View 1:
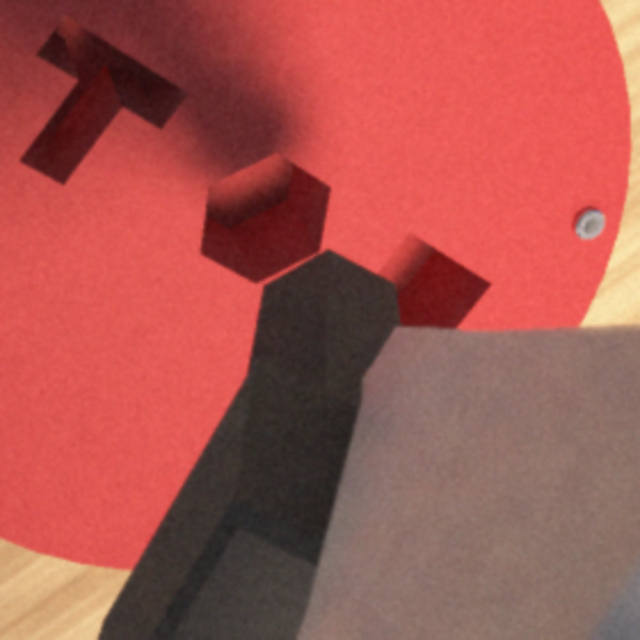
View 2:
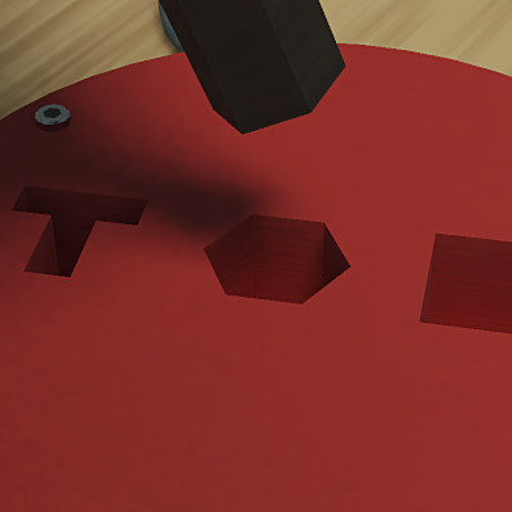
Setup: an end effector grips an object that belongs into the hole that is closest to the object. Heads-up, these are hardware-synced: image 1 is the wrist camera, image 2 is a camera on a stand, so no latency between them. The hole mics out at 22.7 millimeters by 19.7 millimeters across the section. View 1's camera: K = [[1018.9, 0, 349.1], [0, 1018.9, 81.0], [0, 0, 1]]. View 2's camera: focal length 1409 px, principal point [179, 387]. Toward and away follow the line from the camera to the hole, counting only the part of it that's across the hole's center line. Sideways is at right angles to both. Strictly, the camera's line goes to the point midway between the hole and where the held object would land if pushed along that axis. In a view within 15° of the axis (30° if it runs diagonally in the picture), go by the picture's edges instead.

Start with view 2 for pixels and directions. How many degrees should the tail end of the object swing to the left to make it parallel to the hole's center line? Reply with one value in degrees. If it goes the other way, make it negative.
-22
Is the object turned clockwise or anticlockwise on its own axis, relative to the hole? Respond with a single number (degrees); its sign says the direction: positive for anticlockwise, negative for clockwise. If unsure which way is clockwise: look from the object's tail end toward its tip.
9
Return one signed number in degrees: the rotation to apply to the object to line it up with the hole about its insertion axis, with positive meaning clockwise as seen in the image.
9
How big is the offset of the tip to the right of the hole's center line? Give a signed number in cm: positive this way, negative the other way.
0.01
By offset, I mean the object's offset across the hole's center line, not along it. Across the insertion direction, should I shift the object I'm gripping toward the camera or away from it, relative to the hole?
I should shift it toward the camera.
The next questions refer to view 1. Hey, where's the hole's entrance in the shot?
[266, 220]
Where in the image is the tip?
[329, 319]
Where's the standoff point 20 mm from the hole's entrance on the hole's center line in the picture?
[304, 287]
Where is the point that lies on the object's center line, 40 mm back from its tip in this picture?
[325, 507]
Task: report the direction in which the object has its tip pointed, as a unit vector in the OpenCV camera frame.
[-0.01, -0.20, 0.98]
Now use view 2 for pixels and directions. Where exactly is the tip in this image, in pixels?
[278, 88]
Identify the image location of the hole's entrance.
[276, 257]
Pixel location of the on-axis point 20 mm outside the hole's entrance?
[277, 147]
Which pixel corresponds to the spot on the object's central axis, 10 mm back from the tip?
[251, 28]
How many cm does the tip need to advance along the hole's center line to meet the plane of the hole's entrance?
2.93 cm
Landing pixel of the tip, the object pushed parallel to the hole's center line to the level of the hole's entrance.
[276, 254]
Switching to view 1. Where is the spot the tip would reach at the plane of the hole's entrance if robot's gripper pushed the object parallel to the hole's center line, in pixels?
[269, 215]
